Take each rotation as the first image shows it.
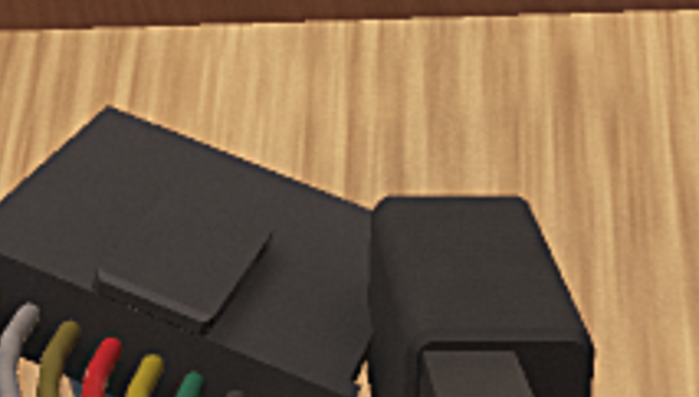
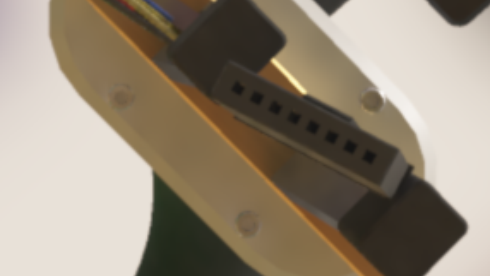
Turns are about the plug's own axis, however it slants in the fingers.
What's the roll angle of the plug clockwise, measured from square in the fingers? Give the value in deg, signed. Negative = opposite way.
18
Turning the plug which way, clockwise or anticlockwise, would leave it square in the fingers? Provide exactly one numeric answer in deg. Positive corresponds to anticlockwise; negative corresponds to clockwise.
18
